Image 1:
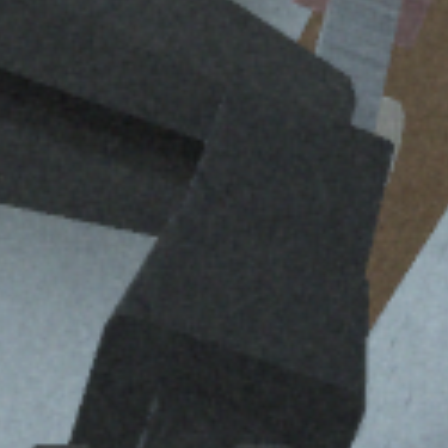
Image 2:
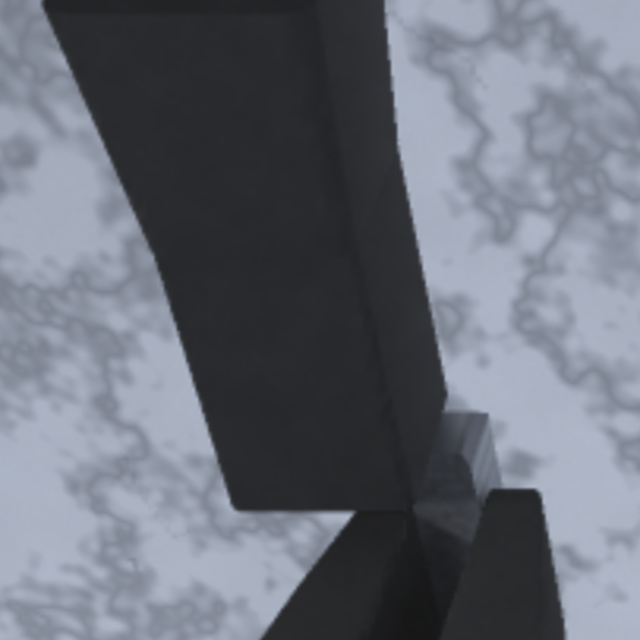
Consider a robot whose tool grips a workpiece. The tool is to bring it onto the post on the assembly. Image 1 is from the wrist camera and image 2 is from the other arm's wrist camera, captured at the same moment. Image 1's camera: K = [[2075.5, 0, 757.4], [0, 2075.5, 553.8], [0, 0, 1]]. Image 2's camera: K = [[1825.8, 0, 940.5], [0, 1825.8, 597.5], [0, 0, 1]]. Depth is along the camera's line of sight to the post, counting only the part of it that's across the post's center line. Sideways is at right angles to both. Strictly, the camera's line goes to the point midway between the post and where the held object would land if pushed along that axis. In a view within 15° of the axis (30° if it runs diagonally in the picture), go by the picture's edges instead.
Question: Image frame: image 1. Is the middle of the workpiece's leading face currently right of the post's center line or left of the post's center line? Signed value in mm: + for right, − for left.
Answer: -3.0
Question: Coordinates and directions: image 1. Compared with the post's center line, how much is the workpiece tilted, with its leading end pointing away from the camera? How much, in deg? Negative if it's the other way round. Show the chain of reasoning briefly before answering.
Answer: Leading end at [293, 169]
30 mm back along its center line: [240, 346]
If it were straight, that would be at [248, 344]
The difference has a component of 3.9 px farther from the camera
At about 9.32 px/mm, that's 3.9 / 9.32 = 0.4 mm
Its rear end leans asin(0.4 / 30) = 1° that way, so its leading end points closer to the camera
Answer: -1
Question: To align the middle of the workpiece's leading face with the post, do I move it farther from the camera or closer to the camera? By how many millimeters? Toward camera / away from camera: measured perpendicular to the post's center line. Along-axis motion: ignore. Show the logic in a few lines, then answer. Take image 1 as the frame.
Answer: Image 1: leading end at [293, 169], post at [308, 237]
Image 2: leading end at [344, 450], post at [445, 431]
Let g be the gap along the axis, d the offset away from image 1's camera, and s the offset to the right in image 1
s ≈ -3.0 mm
In image 1 it looks -6.0 mm out along the axis: 0.54 g + 0.84 d + 0.01 s = -6.0
In image 2 it looks 0.0 mm out along the axis: 0.83 g - 0.12 d + 0.55 s = 0.0
Solving: g = 0.9 mm, d = -7.7 mm
Answer: Farther, 7.7 mm
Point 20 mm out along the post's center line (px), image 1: [281, 351]
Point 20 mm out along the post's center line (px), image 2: [398, 218]
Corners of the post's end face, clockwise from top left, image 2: [429, 411], [475, 411], [461, 453], [414, 453]
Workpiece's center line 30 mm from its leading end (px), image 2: [259, 111]
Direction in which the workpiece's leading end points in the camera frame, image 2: [-0.02, 0.75, 0.67]
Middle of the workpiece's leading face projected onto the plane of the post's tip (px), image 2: [346, 458]
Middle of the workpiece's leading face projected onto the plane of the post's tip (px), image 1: [295, 165]
